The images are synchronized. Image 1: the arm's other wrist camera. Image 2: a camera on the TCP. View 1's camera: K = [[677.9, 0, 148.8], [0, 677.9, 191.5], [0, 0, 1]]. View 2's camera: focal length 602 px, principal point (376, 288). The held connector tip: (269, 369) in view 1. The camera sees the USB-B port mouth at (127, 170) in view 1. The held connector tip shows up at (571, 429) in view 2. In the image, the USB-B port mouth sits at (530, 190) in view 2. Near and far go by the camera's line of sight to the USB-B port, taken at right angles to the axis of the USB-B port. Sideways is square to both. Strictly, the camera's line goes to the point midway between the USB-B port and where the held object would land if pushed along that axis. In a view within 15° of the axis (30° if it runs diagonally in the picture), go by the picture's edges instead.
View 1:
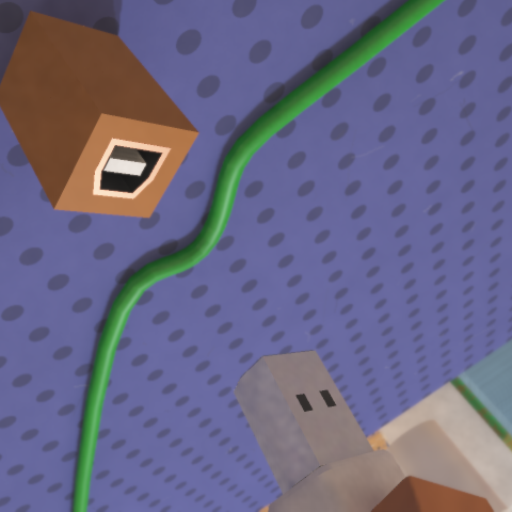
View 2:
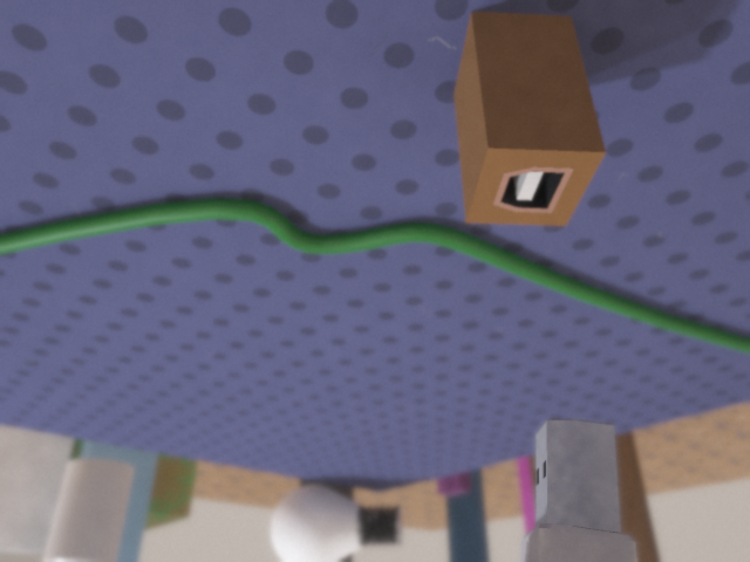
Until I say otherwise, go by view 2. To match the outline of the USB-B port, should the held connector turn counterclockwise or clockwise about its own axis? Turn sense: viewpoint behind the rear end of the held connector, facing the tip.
Clockwise

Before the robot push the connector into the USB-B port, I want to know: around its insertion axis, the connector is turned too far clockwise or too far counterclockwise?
Too far counterclockwise

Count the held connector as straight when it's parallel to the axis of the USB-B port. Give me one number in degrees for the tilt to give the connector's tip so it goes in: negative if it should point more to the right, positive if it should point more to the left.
+8°

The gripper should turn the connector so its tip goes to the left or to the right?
So the tip goes to the left.

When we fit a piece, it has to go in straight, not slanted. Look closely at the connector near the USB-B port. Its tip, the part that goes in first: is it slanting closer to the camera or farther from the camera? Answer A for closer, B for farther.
B

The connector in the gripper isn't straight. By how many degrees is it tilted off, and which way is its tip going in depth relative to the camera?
3°, tip away from the camera

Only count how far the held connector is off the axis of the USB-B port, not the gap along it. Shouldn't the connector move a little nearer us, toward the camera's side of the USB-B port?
Yes

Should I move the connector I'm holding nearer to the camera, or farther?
I should move it nearer.
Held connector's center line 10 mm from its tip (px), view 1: (316, 458)
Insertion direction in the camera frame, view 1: [-0.43, -0.63, 0.65]
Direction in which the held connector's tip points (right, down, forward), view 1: [-0.36, -0.73, 0.58]
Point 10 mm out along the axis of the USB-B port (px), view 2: (539, 246)
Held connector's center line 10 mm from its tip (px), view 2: (574, 517)
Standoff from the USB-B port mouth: 36.1 mm
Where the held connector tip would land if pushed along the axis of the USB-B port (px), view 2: (532, 192)
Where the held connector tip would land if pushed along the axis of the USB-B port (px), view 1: (131, 168)
